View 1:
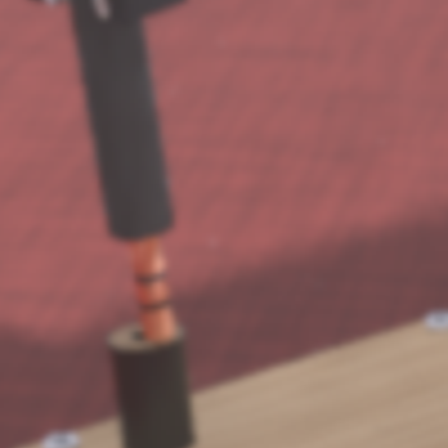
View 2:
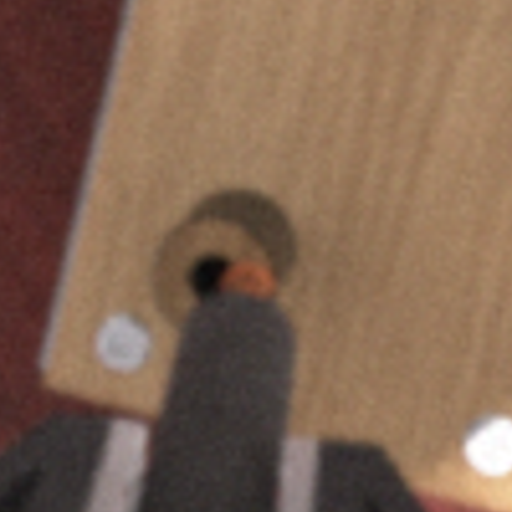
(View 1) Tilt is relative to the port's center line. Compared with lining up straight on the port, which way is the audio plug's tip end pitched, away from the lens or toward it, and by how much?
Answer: Away from the lens, 7°

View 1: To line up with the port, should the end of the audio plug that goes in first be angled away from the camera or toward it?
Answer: toward

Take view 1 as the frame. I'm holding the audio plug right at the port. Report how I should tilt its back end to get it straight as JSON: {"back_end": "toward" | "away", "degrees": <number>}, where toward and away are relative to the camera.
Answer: {"back_end": "away", "degrees": 7}

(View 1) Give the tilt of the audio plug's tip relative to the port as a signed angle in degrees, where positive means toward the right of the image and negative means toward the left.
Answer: +2°

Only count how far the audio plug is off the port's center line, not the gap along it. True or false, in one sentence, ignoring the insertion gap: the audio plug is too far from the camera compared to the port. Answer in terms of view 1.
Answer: False, it is not too far from the camera.

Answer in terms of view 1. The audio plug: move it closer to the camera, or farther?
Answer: Farther

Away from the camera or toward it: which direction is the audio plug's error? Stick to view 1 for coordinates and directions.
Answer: Toward the camera.

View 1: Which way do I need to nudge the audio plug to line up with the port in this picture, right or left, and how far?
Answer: Left, 1.5 mm

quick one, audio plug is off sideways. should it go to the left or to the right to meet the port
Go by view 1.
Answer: to the left

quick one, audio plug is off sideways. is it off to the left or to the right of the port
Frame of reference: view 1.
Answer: to the right
